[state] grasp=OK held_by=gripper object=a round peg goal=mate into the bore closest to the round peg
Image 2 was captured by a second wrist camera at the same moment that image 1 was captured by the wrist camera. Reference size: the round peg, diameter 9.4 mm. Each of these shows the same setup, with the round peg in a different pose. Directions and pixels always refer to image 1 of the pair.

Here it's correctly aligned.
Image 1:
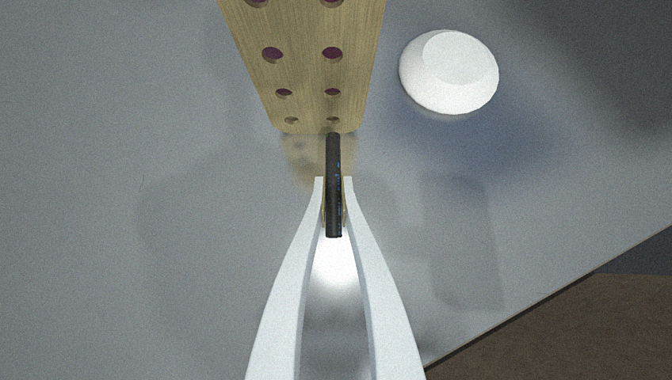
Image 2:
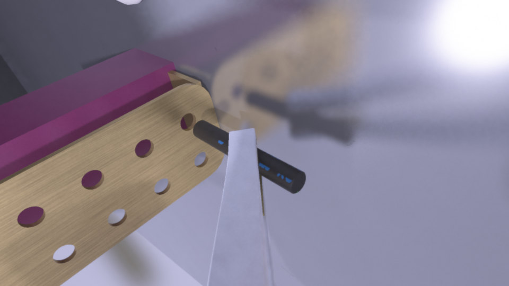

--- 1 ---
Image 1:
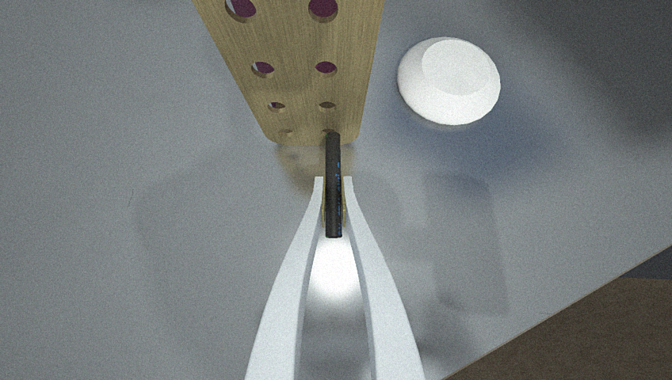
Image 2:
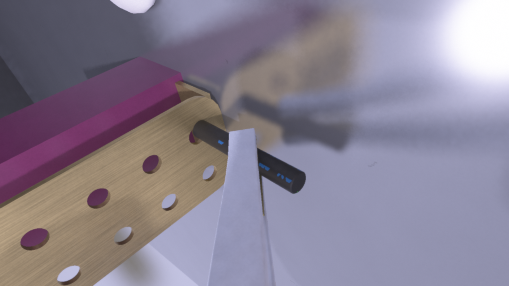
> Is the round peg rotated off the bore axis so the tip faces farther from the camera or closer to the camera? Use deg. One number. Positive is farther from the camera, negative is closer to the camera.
0
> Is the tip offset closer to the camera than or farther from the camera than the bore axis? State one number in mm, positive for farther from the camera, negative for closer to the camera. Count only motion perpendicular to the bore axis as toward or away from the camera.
2.8
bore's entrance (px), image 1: [328, 132]
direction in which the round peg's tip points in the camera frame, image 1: [-0.01, -0.96, 0.28]

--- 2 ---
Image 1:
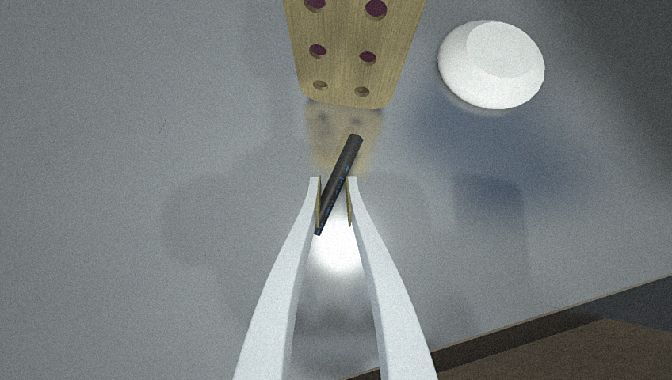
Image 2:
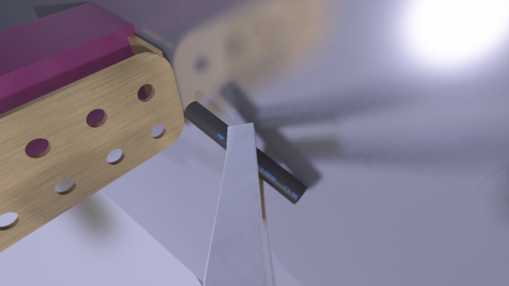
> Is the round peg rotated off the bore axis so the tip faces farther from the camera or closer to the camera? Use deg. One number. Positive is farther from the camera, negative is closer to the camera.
-6
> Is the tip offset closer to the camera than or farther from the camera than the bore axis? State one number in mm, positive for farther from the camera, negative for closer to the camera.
6.4
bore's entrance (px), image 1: [361, 91]
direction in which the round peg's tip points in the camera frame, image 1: [0.41, -0.90, 0.15]
